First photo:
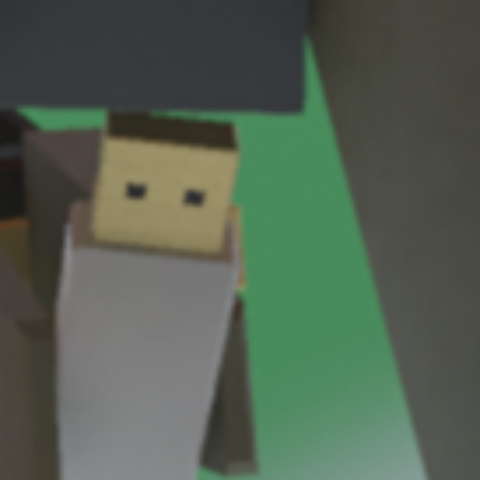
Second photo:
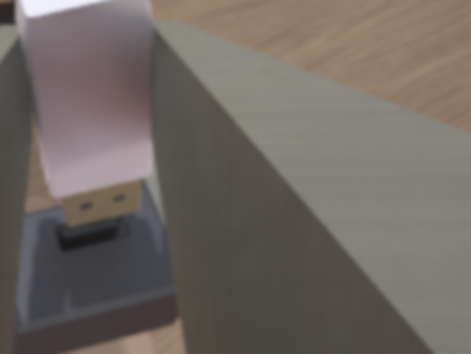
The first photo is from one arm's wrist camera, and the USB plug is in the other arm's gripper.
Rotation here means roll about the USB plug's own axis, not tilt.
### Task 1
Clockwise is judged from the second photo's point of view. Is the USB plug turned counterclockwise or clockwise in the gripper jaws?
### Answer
Counterclockwise

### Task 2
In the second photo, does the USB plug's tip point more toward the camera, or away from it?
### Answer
Away

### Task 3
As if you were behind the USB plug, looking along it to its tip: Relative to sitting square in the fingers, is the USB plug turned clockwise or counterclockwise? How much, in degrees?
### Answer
13 degrees counterclockwise

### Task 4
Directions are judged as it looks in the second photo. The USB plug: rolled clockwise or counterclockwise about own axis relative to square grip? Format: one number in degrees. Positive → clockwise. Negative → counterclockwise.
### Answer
-13

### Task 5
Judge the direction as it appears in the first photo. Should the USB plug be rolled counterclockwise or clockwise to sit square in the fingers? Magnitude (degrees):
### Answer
13 degrees counterclockwise
